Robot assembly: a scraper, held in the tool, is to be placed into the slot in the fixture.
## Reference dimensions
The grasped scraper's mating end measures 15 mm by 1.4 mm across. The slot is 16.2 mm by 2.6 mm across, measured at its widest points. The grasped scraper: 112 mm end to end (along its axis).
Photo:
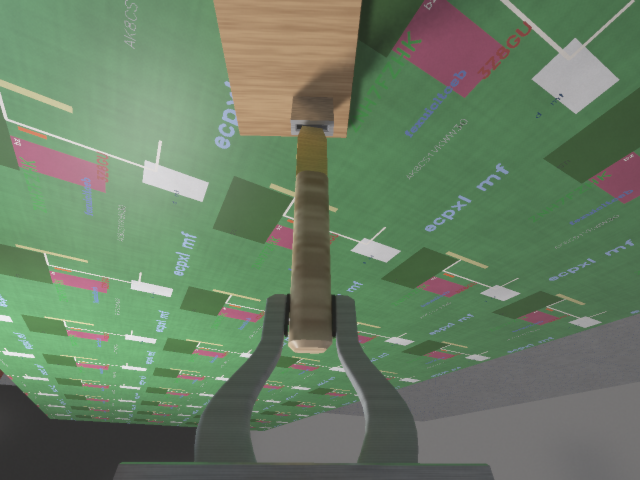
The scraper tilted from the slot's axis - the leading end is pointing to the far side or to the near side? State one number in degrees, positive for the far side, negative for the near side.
-7.7
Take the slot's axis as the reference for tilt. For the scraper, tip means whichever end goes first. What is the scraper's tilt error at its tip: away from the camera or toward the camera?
The tip is off by 7.7° toward the camera.
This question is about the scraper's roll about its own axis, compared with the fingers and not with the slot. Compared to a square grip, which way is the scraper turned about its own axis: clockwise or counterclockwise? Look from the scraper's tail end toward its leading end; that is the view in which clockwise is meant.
Clockwise
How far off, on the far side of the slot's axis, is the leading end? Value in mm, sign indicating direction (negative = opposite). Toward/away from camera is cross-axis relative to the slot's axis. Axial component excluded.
-0.5
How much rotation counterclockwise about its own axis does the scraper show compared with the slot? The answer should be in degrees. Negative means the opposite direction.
-8.0
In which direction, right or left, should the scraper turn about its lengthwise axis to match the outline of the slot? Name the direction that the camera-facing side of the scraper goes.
Left
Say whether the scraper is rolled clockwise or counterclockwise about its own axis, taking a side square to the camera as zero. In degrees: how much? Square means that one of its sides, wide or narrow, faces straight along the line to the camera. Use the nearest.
8.1° clockwise
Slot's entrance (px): (312, 128)
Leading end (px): (312, 127)
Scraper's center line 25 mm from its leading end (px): (311, 162)
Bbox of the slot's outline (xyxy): [296, 125, 327, 130]
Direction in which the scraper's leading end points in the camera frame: [-0.01, -0.86, 0.50]
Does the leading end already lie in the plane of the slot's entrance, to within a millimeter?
Yes
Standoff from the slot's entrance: 0.3 mm
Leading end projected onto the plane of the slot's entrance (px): (312, 127)
